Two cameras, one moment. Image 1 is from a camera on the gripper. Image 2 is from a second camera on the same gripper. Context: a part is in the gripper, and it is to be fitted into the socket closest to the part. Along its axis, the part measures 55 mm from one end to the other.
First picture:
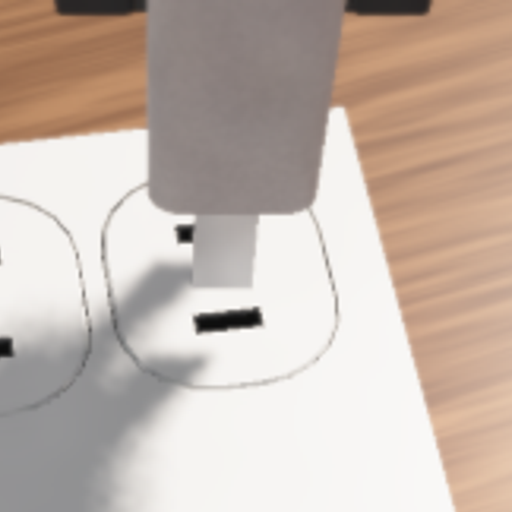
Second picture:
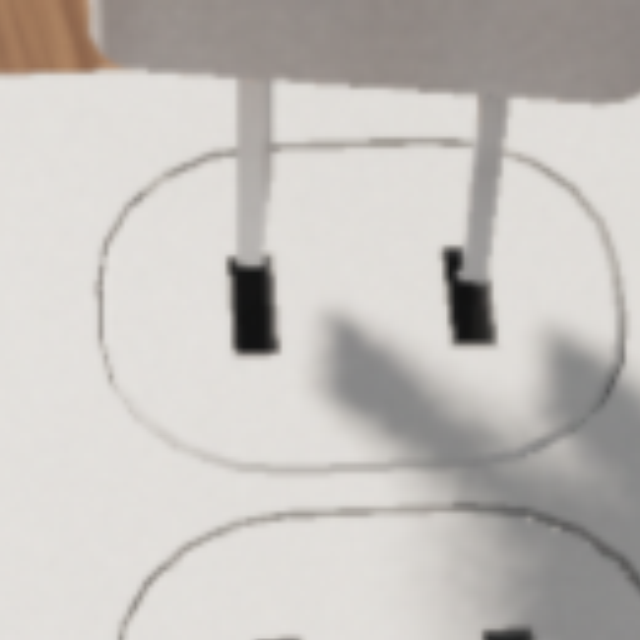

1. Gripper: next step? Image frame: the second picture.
Twist the part 8° anticlockwise, as seen from its back end. Then guide it straight in.
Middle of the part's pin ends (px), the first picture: [220, 239]
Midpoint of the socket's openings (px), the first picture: [218, 275]
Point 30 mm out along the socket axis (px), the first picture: [233, 42]
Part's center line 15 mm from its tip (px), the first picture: [227, 127]
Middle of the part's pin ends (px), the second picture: [365, 235]
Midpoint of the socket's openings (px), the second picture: [361, 300]
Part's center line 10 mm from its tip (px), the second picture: [374, 98]
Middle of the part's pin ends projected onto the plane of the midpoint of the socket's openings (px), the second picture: [360, 301]
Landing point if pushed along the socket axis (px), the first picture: [218, 275]
